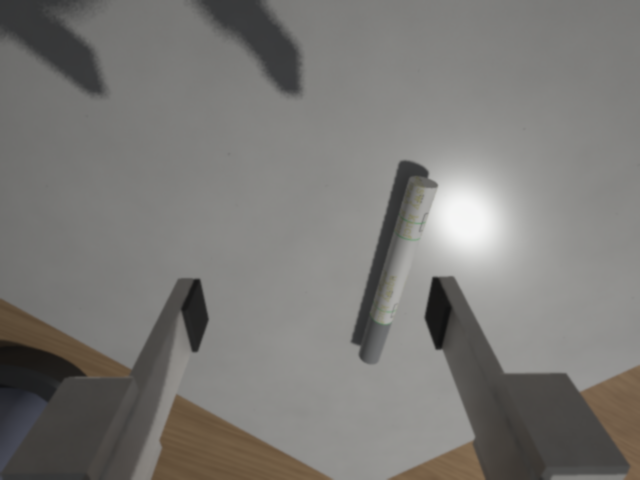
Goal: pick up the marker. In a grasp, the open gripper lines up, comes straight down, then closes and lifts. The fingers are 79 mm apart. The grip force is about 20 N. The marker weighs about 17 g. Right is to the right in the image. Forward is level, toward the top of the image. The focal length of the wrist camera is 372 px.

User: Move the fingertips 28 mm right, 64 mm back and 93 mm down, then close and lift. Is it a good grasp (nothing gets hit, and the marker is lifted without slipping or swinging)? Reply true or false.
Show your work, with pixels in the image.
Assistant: Open fingertips: (298, 279) and (418, 278)
Their height above the table: 3 mm
Way in: clear.
The fingers overlap it by 13 mm from their tips.
Width at the pads: 16 mm
Once gripped, the pads press on it head-on.
Weight: about 17 g
Center of mass: (392, 282), 1 mm horizontally from the middle of where it's gripped
The pads can hold that.
Answer: true
